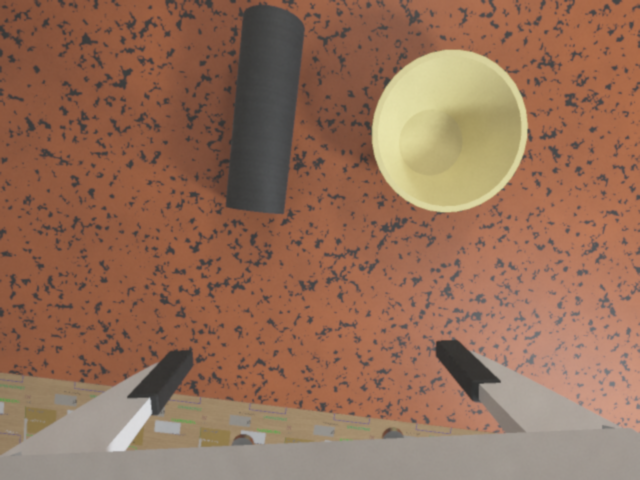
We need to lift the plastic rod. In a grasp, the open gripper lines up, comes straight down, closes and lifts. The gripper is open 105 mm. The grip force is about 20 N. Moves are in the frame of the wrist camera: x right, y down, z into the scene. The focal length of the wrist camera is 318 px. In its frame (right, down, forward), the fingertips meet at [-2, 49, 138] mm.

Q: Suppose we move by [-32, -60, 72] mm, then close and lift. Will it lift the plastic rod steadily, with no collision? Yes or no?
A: No
